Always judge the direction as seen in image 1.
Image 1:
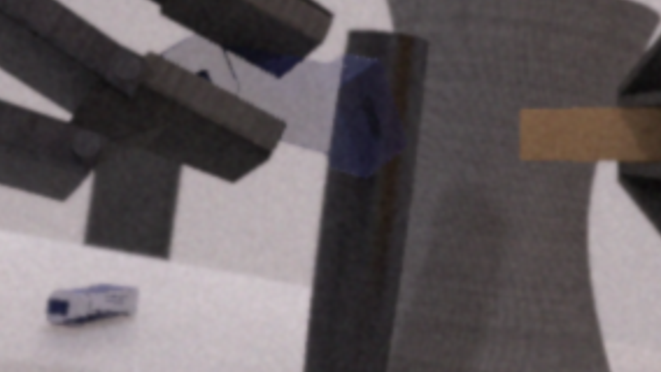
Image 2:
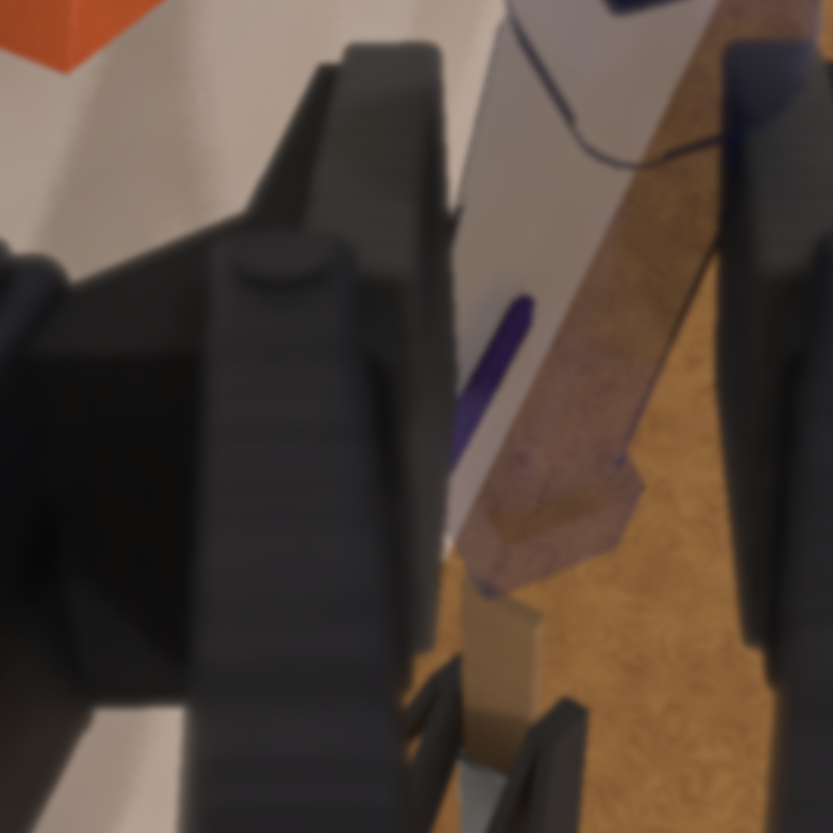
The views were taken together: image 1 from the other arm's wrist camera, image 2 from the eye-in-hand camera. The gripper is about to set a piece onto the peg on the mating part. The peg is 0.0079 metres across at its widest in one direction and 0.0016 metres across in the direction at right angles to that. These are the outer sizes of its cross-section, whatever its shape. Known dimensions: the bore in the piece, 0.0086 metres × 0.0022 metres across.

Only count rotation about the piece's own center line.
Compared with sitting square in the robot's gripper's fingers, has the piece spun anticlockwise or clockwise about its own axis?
clockwise

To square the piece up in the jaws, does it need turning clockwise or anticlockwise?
anticlockwise
